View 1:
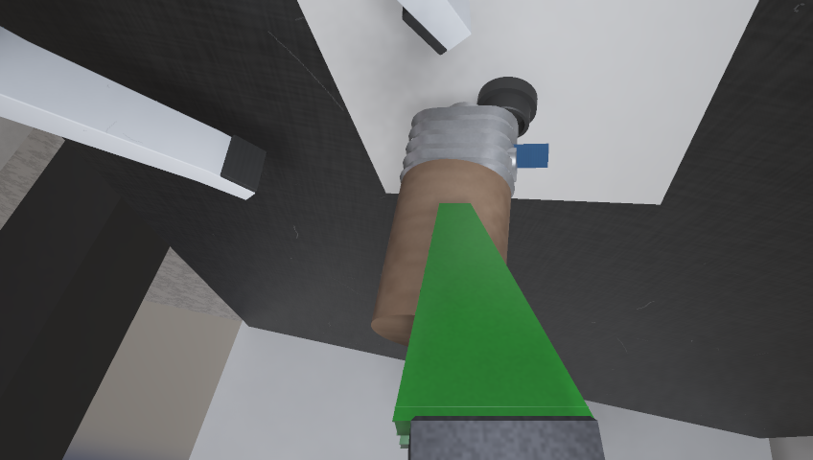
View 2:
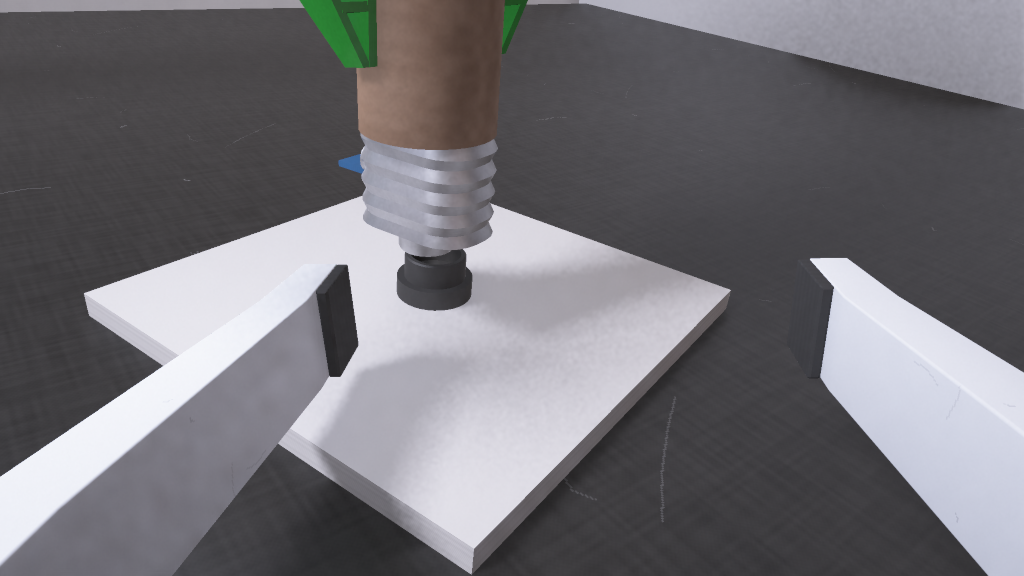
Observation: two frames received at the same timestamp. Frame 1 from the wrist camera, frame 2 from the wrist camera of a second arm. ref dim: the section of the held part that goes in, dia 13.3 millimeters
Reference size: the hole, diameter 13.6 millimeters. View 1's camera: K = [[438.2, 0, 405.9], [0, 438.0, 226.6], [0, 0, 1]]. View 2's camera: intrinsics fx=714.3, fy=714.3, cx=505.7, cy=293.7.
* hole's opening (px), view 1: (504, 125)
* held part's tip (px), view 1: (465, 117)
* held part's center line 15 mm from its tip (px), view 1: (460, 156)
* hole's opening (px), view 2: (435, 252)
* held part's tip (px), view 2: (426, 245)
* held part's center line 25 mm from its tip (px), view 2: (428, 141)
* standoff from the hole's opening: 10.9 mm
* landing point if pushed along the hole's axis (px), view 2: (425, 285)
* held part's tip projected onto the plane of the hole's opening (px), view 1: (470, 91)

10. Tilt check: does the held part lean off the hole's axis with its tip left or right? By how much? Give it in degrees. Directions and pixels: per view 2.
1° right

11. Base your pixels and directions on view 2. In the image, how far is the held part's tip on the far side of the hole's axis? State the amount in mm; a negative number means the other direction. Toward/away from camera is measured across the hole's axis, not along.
-18.1

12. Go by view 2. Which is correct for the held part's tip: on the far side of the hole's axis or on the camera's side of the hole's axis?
camera's side

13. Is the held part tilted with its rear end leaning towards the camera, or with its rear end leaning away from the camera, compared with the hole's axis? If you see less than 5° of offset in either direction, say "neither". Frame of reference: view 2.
neither

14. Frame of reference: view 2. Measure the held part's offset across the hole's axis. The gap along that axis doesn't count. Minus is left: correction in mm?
2.3 mm

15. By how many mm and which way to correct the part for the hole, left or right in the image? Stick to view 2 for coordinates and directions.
2.3 mm right

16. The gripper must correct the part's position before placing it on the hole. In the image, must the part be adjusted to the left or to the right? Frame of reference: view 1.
To the right
